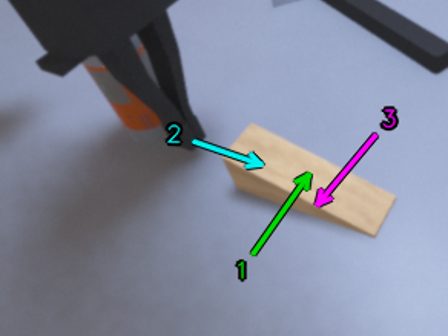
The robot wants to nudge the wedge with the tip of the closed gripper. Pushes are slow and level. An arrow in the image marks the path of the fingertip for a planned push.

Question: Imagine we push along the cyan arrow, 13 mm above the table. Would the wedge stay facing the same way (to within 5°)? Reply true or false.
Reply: true
